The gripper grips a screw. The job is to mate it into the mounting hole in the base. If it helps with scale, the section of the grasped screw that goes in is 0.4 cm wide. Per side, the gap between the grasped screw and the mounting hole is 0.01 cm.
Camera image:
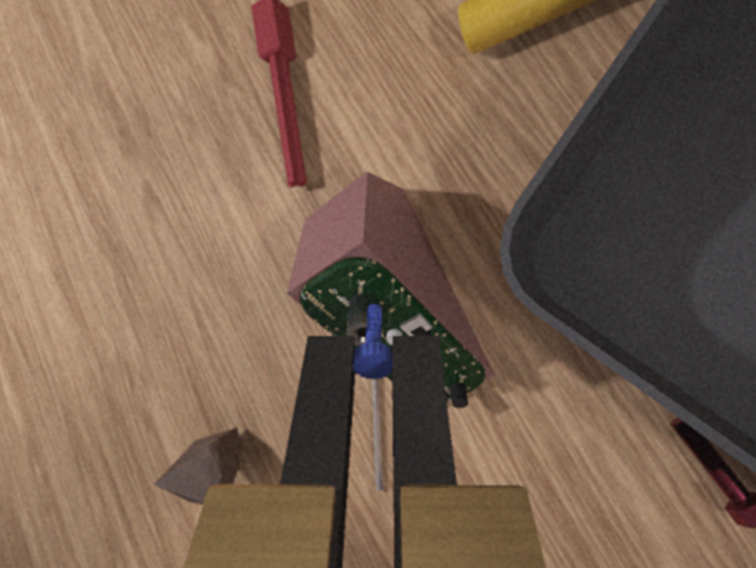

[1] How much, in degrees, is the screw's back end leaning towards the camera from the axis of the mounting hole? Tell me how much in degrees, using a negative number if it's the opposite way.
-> 0.0
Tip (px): (374, 309)
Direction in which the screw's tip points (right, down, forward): [0.00, -0.69, 0.72]
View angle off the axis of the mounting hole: 47.0°
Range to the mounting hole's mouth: 12.7 cm
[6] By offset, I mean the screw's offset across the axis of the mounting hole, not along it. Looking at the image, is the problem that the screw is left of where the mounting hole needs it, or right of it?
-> It's right of it.
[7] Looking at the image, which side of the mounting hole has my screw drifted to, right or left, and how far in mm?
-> Right, 3 mm
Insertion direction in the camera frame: [0.00, -0.69, 0.72]
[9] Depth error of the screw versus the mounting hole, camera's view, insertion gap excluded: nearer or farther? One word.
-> nearer
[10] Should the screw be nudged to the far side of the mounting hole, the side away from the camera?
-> Yes
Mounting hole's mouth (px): (363, 334)
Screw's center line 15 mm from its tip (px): (373, 351)
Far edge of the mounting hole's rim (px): (363, 339)
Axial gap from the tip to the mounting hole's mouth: 0 mm
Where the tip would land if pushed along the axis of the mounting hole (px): (374, 309)
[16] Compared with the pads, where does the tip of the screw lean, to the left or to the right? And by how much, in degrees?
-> 0.0°
